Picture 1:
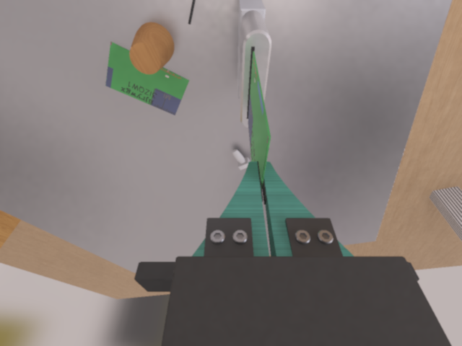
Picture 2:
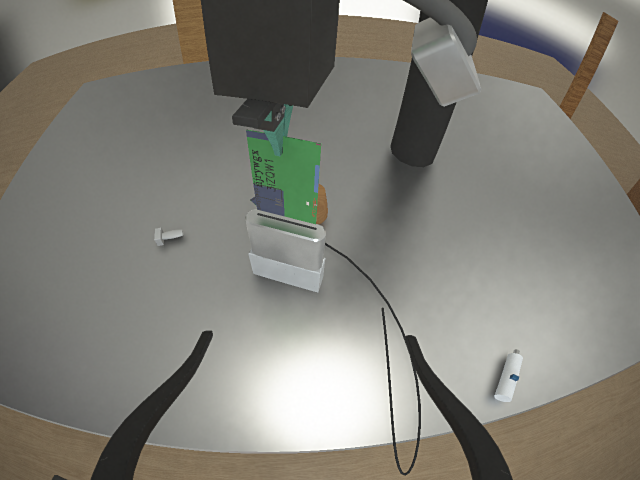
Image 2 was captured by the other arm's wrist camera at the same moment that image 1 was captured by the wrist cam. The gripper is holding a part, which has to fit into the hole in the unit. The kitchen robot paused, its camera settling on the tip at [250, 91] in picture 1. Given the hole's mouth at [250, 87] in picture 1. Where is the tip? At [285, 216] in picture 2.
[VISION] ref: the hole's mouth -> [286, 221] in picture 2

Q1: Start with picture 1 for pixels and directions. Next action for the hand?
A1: It's lined up and straight, so guide it straight in.

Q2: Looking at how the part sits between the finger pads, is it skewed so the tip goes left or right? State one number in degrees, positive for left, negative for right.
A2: 0

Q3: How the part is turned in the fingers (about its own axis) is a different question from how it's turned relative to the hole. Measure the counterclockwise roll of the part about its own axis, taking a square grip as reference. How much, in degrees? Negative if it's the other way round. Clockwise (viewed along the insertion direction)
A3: 0
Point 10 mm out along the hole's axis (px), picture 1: [251, 94]
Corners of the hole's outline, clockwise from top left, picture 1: [251, 46], [254, 46], [249, 119], [246, 119]
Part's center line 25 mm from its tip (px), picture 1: [253, 110]
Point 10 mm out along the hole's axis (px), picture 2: [285, 214]
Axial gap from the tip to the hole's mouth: 6 mm
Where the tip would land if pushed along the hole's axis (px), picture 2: [286, 221]
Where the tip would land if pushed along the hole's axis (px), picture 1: [250, 87]

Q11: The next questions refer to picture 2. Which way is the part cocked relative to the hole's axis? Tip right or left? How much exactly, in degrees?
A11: 0°
